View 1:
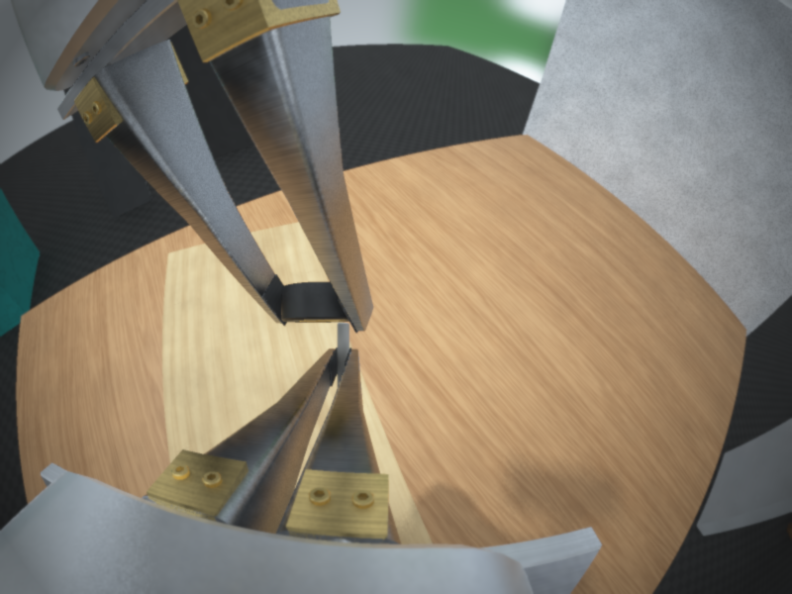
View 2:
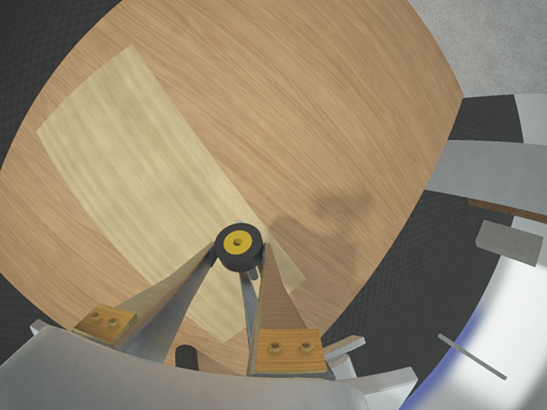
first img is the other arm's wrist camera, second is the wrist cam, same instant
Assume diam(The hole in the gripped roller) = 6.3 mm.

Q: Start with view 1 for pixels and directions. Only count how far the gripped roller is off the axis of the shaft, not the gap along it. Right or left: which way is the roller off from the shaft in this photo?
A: It's off to the left.

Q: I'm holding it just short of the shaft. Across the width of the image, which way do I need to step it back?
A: To the right.
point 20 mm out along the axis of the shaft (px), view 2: [234, 206]
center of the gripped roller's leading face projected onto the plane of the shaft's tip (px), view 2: [242, 253]
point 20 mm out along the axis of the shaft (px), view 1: [344, 281]

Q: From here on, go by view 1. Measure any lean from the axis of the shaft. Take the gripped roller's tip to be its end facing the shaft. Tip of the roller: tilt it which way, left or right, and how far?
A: 2° to the left

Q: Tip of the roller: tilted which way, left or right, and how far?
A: 2° to the right
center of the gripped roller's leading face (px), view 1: [322, 321]
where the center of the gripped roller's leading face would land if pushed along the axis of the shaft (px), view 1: [322, 324]
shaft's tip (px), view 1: [343, 322]
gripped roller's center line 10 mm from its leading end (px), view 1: [322, 296]
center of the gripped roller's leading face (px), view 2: [241, 252]
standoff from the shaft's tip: 1.3 mm

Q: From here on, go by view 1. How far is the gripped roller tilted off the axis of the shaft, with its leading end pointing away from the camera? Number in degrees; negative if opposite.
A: -4

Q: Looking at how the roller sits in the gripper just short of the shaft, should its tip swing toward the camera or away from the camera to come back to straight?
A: Its tip should swing 4° away from the camera.
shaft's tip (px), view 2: [239, 222]

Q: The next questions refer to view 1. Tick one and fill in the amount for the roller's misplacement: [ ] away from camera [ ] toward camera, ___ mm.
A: Toward camera, 26.3 mm

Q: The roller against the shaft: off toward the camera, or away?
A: toward the camera

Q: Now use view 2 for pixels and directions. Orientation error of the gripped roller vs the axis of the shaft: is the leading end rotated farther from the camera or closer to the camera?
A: closer
